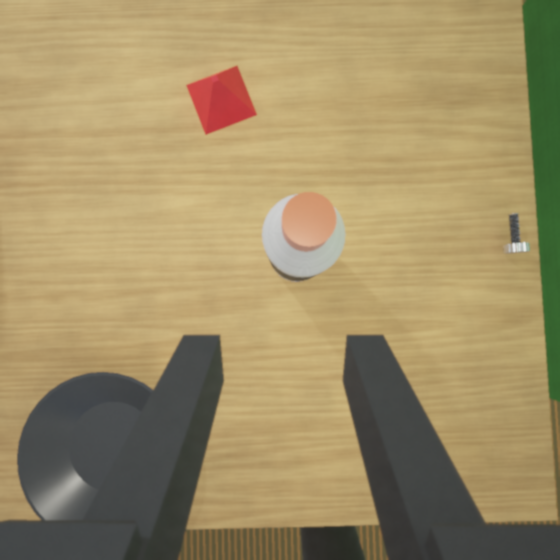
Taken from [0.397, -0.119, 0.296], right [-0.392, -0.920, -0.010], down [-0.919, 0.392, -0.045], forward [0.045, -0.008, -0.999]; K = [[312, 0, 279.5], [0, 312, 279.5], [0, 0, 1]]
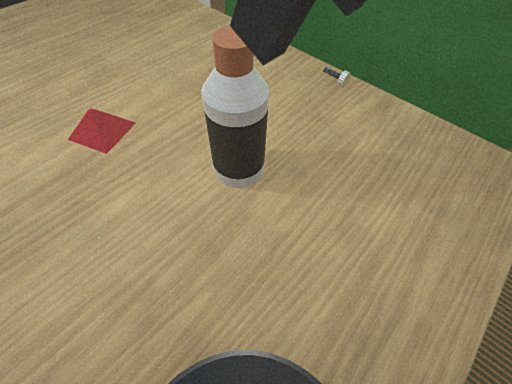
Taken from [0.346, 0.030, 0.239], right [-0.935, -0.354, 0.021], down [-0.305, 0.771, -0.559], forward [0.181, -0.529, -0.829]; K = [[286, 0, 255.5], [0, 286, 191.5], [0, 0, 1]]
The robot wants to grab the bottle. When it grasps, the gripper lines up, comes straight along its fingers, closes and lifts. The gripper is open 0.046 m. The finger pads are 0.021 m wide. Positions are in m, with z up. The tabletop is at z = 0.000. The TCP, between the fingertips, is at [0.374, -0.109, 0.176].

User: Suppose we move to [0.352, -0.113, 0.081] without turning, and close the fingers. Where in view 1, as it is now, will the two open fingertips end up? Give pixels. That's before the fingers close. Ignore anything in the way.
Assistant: [267, 357] and [335, 358]

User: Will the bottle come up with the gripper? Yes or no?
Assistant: No
